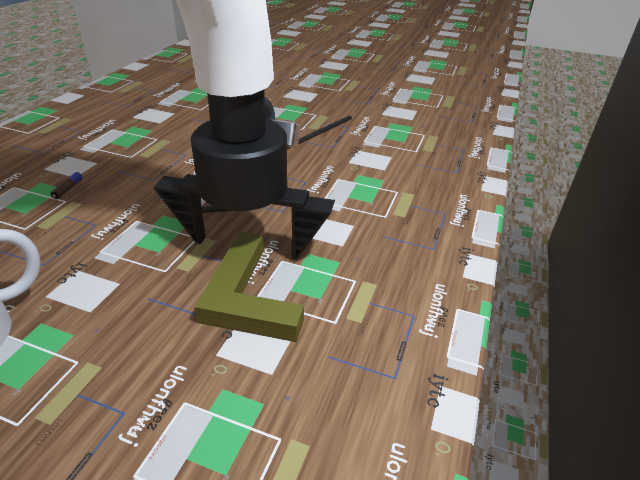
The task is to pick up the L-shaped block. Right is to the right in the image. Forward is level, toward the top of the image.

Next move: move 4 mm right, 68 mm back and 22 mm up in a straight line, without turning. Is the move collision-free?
Yes
